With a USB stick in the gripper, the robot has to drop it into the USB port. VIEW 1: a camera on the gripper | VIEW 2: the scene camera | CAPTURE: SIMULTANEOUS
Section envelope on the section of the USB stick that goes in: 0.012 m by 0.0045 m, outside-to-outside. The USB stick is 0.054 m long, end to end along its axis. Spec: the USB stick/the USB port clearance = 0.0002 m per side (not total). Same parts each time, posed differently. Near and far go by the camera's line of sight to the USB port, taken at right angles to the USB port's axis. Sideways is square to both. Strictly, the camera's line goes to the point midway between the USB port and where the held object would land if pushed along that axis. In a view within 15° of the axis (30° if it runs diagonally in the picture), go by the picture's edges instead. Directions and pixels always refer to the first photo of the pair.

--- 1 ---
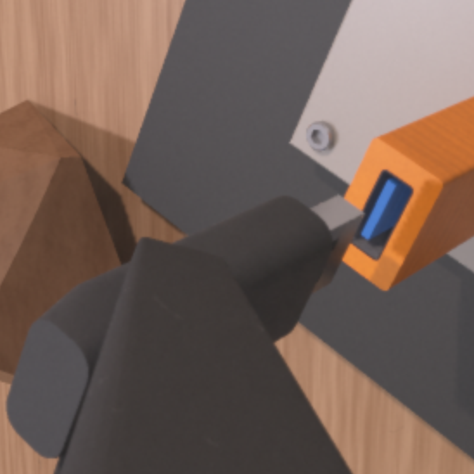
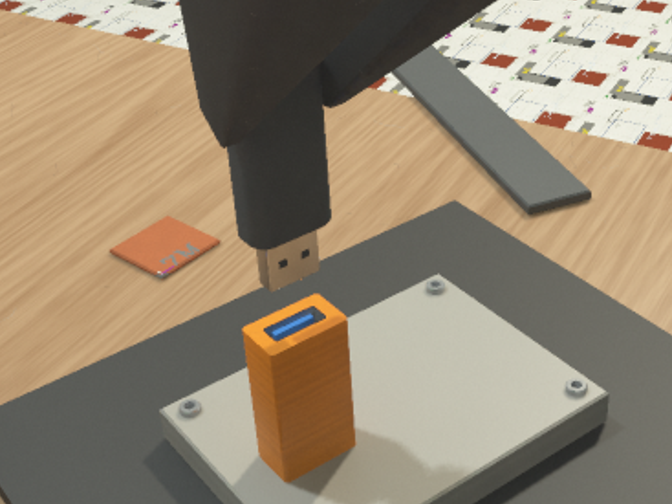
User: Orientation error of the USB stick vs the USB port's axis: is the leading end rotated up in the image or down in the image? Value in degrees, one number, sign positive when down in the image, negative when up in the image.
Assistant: 0
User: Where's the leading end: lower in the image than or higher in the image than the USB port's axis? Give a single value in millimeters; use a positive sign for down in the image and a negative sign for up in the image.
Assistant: 0.0
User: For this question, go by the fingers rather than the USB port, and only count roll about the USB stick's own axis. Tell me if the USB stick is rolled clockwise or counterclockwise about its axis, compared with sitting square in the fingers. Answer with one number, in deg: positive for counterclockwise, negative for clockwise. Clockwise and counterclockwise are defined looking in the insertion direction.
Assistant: 0
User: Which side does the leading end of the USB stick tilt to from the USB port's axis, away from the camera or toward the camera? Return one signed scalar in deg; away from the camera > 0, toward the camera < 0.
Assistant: 0
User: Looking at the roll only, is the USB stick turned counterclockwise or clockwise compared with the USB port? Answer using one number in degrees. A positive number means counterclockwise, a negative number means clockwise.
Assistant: 0
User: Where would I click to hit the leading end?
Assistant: (334, 239)
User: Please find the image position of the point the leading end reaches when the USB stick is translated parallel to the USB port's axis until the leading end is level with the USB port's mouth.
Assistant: (380, 215)

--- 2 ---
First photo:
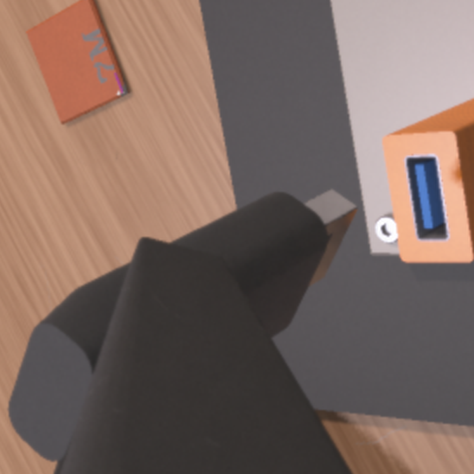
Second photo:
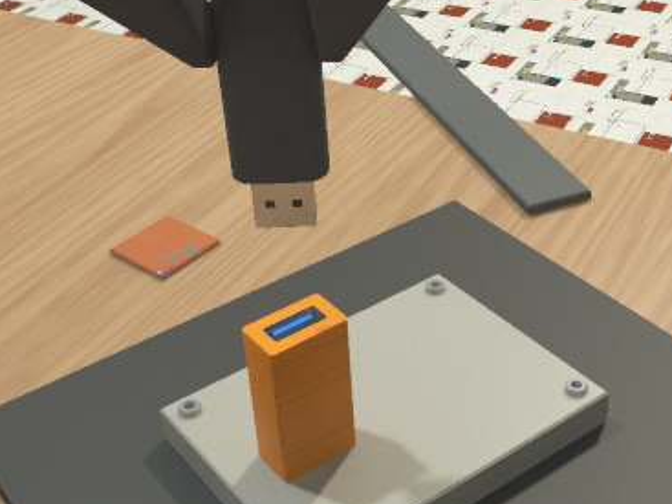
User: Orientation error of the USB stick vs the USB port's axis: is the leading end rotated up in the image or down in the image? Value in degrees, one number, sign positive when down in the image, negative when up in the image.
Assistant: -2
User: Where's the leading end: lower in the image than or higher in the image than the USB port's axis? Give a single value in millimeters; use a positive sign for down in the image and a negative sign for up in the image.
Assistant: -2.0
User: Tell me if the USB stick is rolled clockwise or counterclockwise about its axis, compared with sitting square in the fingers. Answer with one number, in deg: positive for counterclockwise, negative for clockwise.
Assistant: 0
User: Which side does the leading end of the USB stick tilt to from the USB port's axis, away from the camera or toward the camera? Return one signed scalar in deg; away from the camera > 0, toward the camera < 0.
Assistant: 1
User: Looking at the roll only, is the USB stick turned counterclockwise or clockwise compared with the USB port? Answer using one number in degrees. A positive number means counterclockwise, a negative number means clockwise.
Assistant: -36
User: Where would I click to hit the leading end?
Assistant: (328, 233)
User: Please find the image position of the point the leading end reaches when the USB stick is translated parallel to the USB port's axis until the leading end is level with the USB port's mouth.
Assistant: (415, 188)

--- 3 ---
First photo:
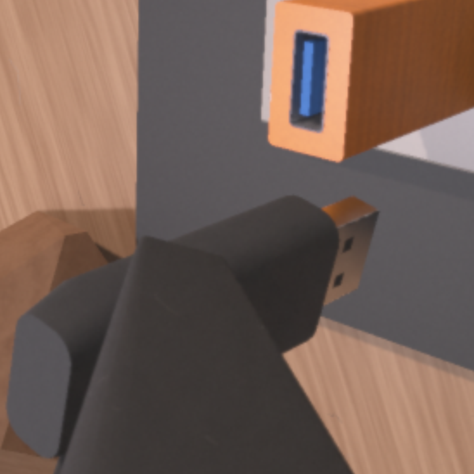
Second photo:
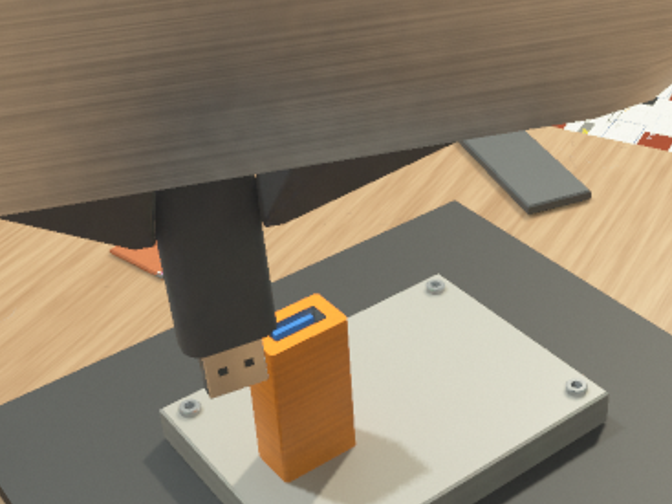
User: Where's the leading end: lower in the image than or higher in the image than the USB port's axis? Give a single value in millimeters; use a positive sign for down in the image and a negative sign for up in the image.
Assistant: 21.4
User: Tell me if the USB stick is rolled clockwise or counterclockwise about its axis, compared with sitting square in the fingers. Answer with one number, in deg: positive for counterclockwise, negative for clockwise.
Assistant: 9
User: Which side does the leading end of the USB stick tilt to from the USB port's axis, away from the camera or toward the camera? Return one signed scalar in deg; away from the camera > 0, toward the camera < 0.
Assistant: -3
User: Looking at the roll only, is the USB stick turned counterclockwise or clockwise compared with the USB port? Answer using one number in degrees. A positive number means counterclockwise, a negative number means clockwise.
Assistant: -12
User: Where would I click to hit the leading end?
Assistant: (355, 242)
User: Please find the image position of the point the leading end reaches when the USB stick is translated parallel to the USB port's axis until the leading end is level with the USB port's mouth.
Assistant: (356, 241)

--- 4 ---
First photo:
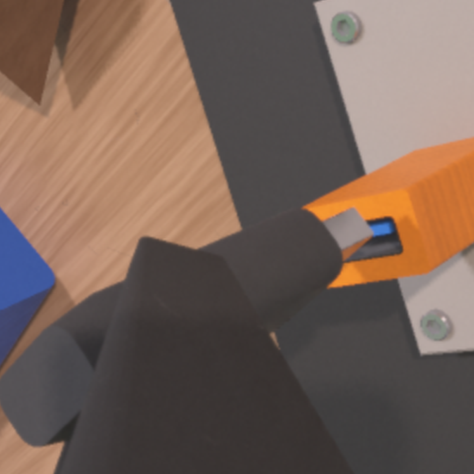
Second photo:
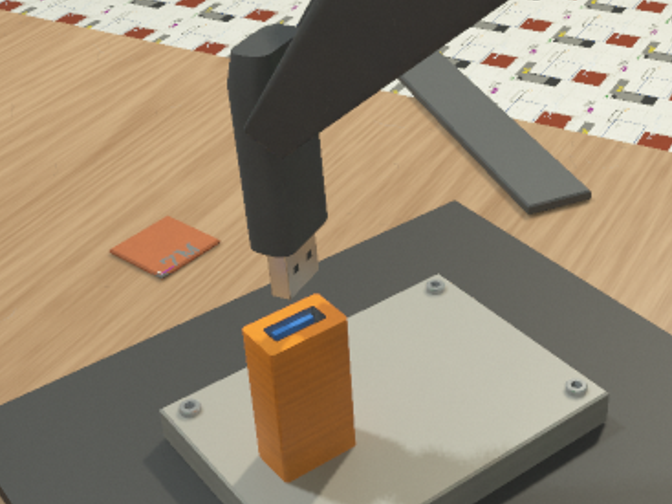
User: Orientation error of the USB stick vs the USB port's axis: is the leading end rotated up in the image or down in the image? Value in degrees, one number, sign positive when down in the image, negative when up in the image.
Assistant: 2
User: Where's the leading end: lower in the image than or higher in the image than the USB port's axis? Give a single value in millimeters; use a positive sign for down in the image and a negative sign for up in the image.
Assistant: -1.0
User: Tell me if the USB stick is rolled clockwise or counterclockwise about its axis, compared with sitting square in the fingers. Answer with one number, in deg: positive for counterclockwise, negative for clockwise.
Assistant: -19
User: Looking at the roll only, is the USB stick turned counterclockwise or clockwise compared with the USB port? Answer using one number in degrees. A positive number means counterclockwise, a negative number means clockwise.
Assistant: 26
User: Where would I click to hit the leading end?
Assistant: (336, 245)
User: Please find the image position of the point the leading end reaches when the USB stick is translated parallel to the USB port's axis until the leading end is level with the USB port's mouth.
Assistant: (368, 226)

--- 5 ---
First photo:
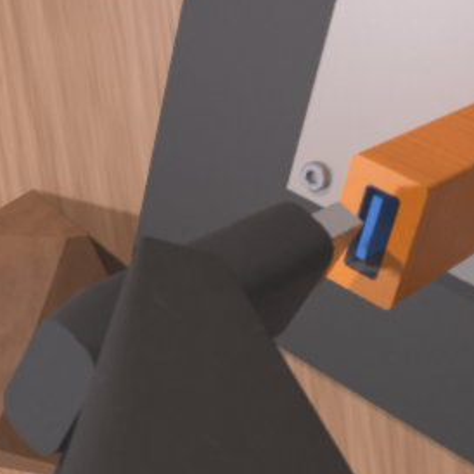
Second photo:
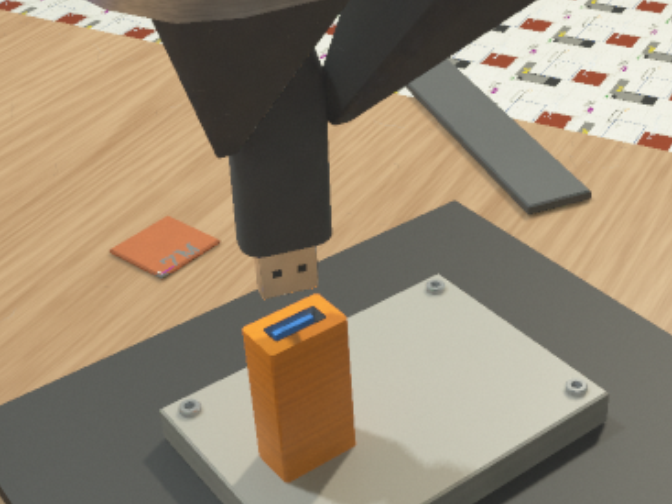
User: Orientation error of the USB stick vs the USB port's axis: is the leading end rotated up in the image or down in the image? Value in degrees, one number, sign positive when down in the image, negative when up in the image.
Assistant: 0
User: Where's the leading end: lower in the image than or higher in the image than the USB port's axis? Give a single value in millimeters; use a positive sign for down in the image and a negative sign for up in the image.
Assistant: -1.3
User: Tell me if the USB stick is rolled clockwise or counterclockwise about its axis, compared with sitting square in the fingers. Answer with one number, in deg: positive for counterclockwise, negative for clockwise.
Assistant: -7
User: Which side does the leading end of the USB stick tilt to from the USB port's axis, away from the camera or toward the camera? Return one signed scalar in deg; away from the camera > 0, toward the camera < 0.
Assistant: 1
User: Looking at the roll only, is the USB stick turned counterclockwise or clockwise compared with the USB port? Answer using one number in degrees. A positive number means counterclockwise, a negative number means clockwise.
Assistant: -16
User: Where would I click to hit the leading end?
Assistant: (329, 243)
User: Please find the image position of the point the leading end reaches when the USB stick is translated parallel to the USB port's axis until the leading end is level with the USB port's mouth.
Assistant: (361, 227)

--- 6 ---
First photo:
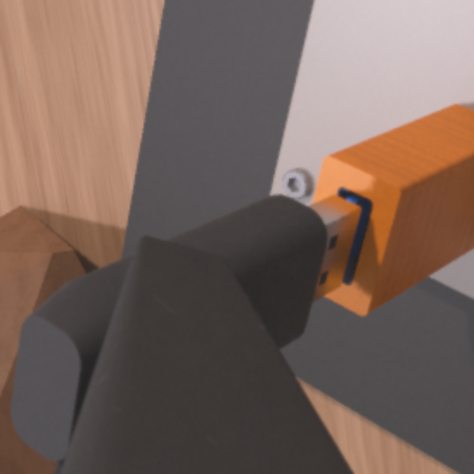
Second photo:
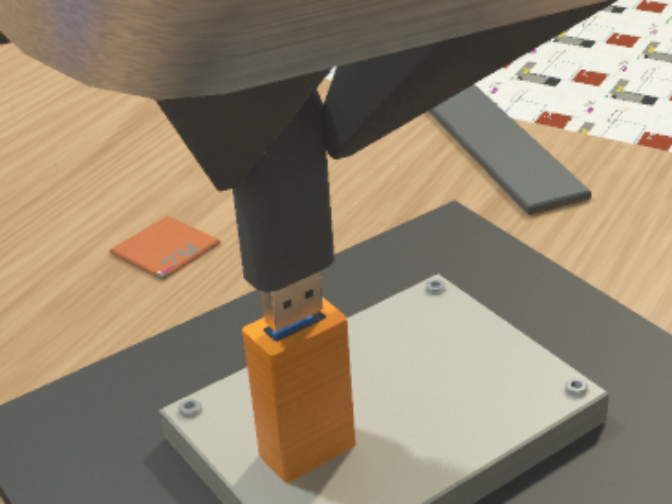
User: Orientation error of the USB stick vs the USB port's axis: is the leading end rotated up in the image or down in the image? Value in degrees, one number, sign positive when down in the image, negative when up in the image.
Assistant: 0
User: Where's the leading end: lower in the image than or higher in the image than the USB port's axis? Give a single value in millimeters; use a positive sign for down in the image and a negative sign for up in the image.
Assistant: 0.0
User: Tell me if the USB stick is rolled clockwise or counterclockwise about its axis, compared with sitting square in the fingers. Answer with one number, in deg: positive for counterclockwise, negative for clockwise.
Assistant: 11
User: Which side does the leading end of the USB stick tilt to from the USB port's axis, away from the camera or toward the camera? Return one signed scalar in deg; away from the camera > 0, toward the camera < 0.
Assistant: 0
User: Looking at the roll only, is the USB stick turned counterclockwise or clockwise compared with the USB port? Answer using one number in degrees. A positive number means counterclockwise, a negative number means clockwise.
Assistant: 0
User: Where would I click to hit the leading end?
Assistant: (337, 240)
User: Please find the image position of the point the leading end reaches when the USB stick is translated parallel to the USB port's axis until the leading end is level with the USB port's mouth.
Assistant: (345, 236)
